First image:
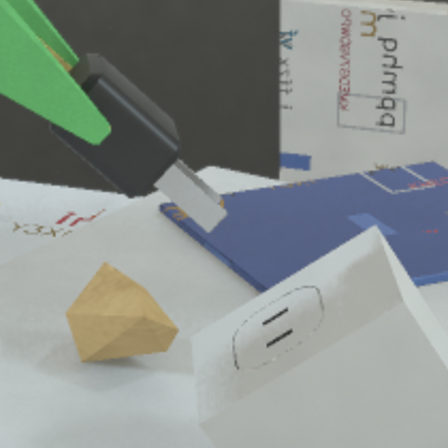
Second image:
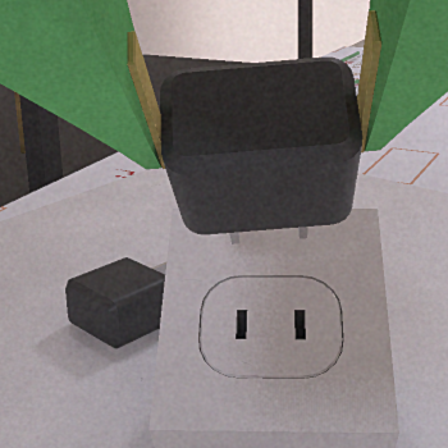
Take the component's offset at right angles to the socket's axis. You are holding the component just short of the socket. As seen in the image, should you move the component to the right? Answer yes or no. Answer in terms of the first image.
No
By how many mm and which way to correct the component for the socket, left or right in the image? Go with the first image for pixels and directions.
3.0 mm left
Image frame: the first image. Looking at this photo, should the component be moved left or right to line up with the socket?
It should be moved left.
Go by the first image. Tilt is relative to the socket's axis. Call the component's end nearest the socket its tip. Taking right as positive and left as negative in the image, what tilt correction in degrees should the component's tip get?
-13.6°
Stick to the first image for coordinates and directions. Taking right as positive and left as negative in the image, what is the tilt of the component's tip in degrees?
13.6°
